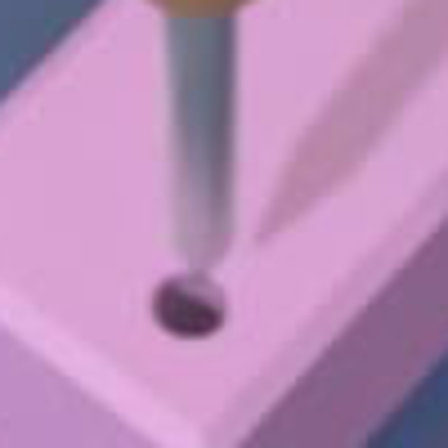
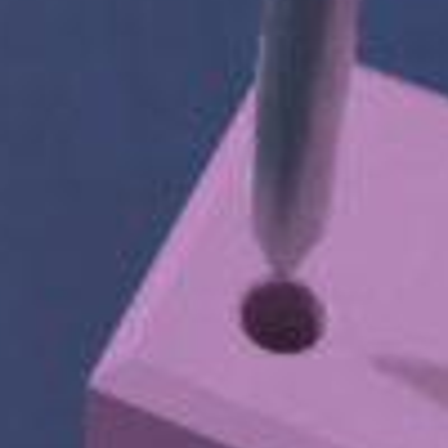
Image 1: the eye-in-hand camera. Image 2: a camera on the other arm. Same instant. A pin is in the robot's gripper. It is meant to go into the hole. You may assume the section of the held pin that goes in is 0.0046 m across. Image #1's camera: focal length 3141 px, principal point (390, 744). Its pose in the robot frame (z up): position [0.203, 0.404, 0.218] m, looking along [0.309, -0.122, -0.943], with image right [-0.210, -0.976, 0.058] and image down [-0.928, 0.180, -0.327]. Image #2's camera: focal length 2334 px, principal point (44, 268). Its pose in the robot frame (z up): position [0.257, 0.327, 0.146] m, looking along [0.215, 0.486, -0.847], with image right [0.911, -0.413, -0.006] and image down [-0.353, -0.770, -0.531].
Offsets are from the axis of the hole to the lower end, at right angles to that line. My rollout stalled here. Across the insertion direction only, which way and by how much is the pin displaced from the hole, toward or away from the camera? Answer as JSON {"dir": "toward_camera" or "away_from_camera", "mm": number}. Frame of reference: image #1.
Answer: {"dir": "toward_camera", "mm": 0.9}

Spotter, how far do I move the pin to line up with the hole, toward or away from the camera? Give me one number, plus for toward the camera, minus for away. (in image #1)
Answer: -0.9 mm

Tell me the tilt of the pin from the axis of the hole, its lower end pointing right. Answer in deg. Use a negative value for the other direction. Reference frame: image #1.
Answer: 0

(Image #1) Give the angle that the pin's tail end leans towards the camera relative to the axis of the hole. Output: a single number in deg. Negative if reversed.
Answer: 1

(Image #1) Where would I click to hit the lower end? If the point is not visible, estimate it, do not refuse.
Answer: (201, 278)

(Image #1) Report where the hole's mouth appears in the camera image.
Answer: (191, 302)

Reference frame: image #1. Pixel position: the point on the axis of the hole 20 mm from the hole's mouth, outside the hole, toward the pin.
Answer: (190, 152)

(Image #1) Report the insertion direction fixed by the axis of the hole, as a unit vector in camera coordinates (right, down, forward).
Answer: [-0.06, 0.33, 0.94]

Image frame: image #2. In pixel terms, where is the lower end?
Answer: (280, 280)

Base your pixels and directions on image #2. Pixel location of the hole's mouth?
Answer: (285, 314)

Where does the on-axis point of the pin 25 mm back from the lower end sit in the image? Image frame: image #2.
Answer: (311, 5)

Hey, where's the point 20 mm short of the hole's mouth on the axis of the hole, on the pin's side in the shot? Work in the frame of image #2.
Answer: (316, 115)

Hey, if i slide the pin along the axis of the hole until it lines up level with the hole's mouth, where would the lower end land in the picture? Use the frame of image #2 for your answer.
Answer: (273, 327)

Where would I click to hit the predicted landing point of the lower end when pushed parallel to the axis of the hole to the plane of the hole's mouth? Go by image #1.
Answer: (201, 314)

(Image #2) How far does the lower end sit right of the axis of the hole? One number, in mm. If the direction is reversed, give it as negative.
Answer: -0.5
